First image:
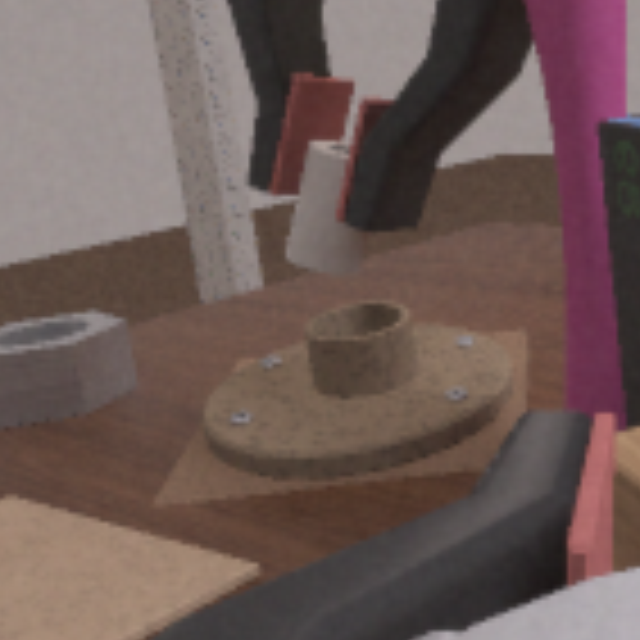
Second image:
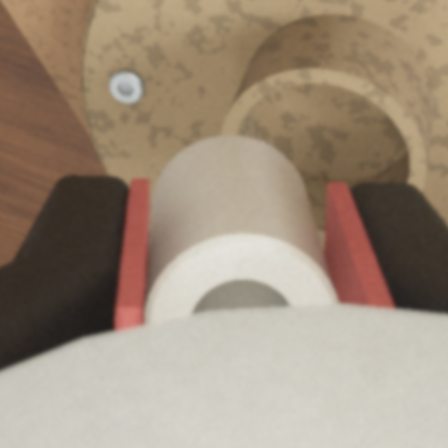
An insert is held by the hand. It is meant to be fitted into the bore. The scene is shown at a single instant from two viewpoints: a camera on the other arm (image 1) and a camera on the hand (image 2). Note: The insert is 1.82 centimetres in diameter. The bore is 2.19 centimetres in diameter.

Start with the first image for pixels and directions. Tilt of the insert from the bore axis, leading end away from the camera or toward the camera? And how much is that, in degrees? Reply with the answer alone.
toward, 1°
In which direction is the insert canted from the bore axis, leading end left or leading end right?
left
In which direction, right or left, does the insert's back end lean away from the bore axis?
right
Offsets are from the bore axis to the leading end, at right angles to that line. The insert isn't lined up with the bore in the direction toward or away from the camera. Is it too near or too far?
Too far
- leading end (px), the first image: (323, 262)
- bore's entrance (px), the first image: (357, 320)
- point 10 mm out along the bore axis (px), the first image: (351, 282)
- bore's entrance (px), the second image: (320, 159)
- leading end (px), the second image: (229, 210)
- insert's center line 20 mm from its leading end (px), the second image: (238, 286)
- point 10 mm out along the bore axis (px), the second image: (308, 206)
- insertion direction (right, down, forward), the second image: [0.26, -0.45, 0.86]
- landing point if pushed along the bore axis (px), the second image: (254, 143)
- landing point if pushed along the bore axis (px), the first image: (333, 316)
